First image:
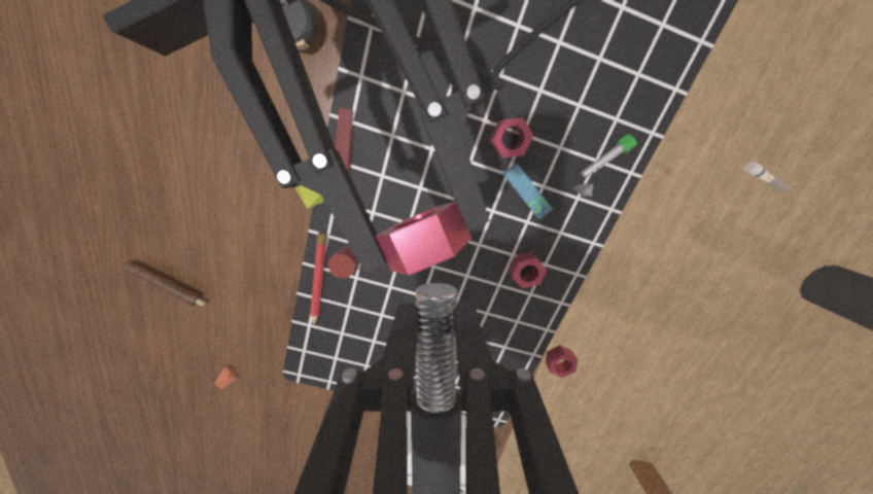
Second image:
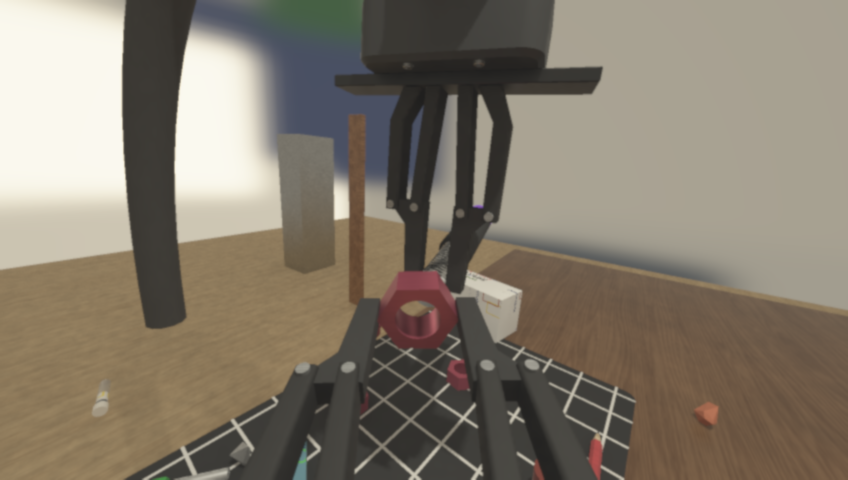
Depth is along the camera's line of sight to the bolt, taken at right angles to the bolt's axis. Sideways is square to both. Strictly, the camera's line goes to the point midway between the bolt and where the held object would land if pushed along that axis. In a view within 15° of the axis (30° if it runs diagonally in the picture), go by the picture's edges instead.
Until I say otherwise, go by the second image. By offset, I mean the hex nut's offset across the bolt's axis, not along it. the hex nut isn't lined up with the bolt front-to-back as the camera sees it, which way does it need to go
back, away from the camera
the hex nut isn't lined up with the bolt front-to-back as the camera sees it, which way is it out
forward, toward the camera
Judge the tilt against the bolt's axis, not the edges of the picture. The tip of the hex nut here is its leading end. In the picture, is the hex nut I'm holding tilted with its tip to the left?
Yes
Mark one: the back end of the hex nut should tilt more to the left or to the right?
left
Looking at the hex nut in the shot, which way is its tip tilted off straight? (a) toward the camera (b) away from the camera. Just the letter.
b
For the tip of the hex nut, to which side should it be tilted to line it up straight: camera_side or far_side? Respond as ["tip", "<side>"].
["tip", "camera_side"]
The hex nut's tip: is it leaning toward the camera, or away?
away
